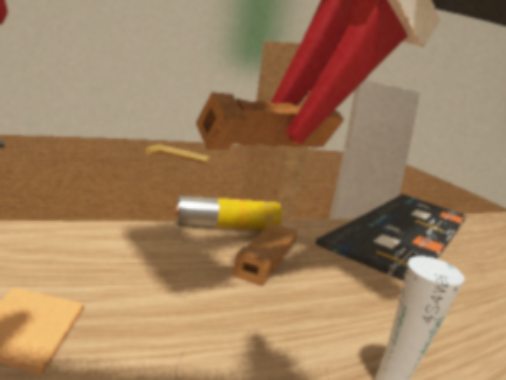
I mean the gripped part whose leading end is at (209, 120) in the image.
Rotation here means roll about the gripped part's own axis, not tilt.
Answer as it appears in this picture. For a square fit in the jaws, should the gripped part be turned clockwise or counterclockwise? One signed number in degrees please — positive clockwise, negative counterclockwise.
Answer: -27

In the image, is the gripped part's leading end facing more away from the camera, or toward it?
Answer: Toward
